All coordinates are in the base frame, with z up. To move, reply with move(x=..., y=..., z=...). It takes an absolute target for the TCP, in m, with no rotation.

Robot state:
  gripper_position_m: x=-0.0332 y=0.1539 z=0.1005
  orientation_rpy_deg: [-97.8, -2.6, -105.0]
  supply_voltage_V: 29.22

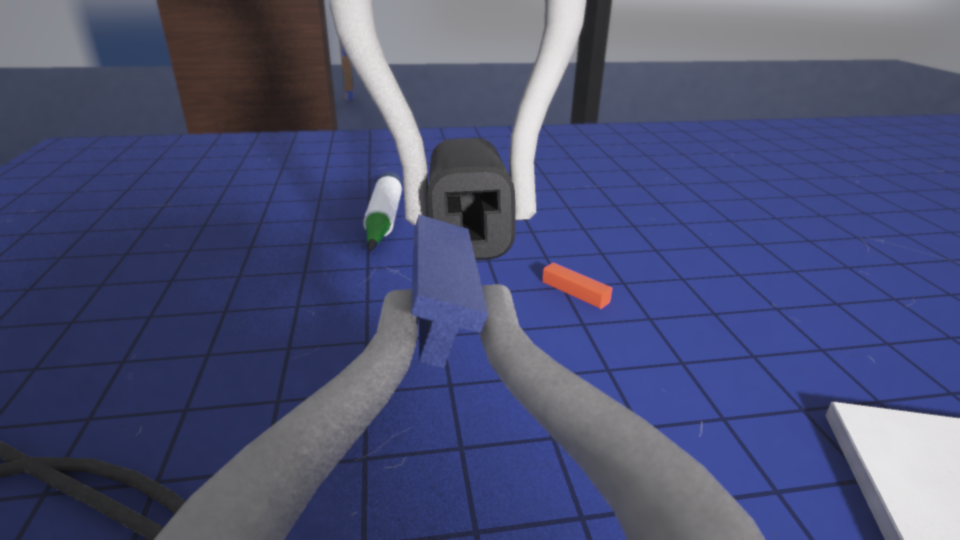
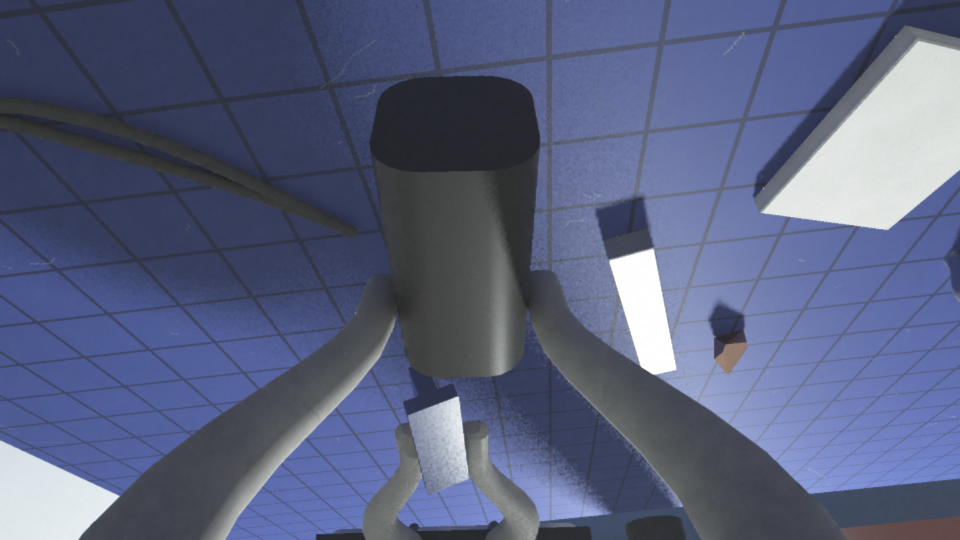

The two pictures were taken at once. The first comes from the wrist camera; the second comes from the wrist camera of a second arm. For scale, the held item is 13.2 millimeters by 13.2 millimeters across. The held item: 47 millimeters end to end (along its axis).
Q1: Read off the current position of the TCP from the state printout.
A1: x=-0.0332 y=0.1539 z=0.1005
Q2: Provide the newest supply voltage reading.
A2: 29.22 V
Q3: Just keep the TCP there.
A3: move(x=-0.0332, y=0.1539, z=0.1005)
